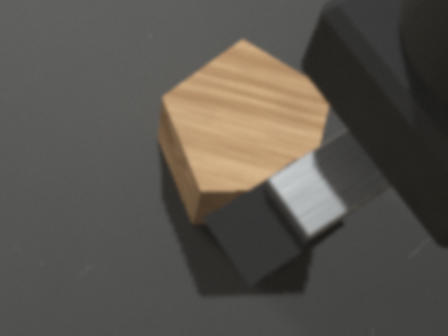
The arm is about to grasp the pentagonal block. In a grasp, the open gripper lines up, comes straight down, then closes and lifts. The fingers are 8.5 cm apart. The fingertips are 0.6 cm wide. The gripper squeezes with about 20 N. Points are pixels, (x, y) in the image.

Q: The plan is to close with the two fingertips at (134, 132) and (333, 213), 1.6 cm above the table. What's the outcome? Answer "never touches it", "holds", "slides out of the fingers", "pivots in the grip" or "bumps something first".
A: holds
